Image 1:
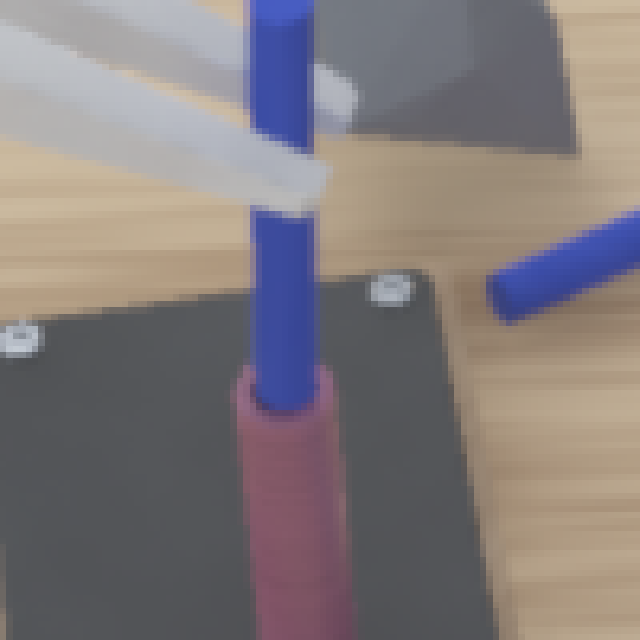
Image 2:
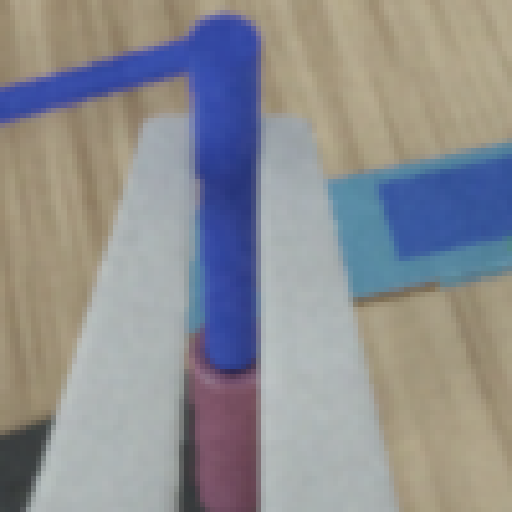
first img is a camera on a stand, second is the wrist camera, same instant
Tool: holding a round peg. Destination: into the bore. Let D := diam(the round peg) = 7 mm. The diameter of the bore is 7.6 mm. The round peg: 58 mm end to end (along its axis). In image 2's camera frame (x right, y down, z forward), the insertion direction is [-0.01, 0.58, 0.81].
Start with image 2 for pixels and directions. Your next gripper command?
Swing the round peg's rear end 3° closer to the camera, pivoting on its leading end. Then slide it straight in.
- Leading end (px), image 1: x=286, y=387
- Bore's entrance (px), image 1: x=284, y=389
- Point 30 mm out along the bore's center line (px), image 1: x=265, y=196
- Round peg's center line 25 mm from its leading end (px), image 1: x=283, y=227
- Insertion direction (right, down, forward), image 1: [-0.01, 0.76, 0.65]
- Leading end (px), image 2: x=232, y=346
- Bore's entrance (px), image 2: x=232, y=349
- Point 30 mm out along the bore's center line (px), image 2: x=231, y=225
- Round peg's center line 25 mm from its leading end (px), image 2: x=229, y=236
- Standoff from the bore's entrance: 0.3 mm
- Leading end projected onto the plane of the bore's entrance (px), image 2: x=232, y=347
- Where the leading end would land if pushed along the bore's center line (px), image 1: x=286, y=389
